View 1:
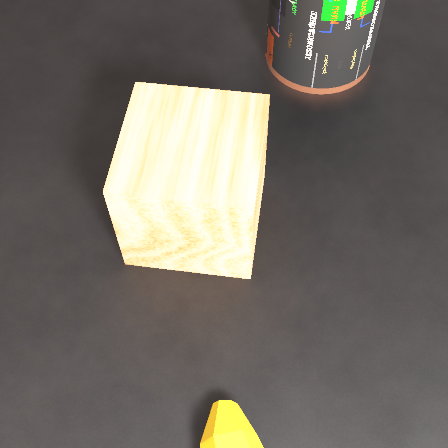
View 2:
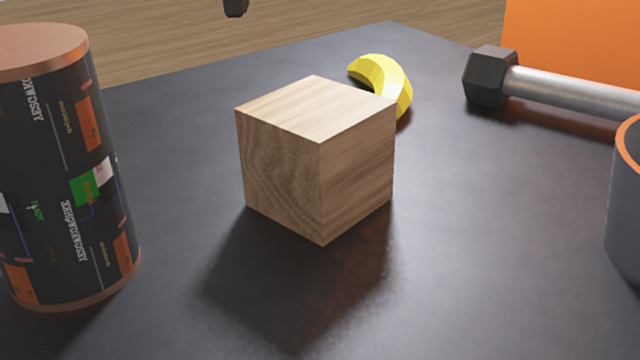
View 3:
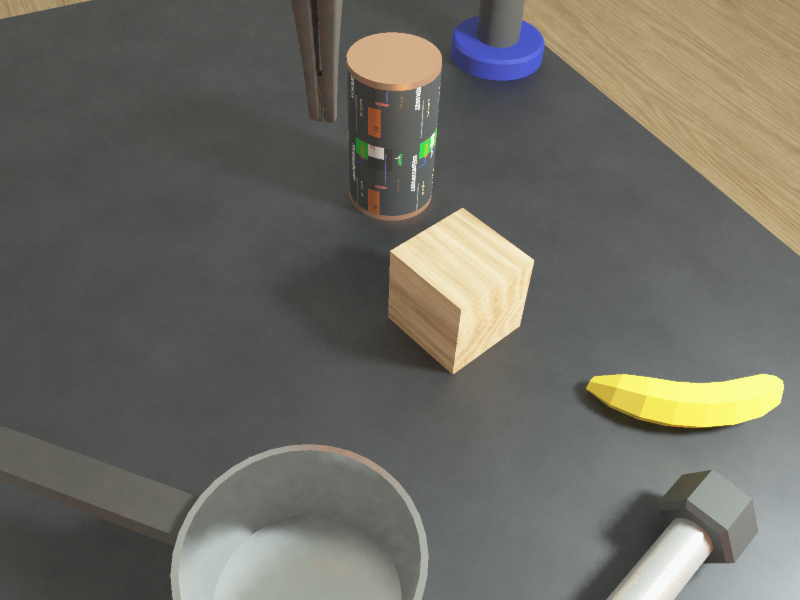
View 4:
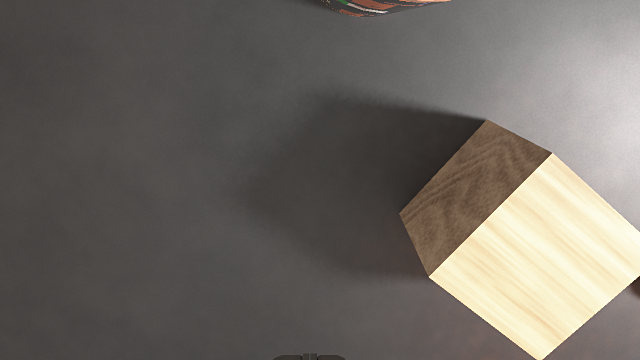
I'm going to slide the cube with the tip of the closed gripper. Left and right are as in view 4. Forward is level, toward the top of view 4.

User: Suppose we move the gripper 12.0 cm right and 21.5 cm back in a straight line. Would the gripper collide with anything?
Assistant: No
